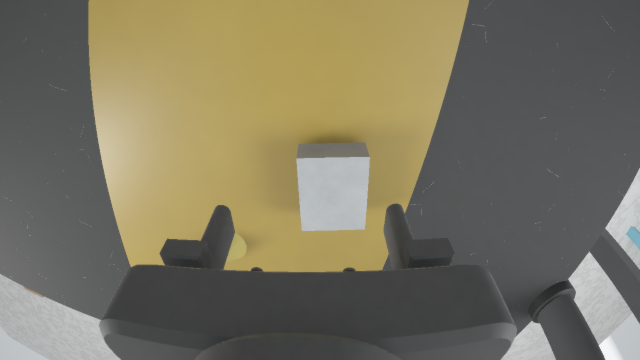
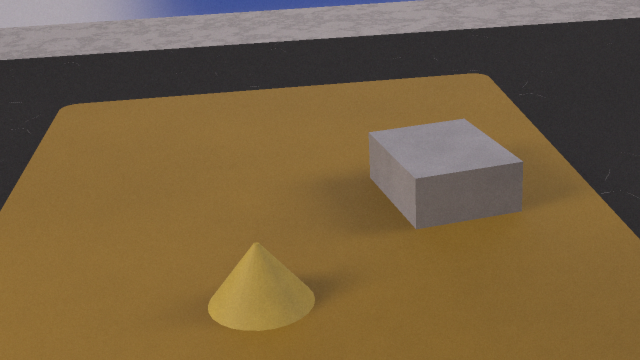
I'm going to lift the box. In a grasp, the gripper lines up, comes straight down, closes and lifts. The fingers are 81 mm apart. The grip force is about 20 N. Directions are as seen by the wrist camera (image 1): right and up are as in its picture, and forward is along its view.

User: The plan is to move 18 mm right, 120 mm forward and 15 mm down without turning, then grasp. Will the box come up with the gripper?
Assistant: Yes
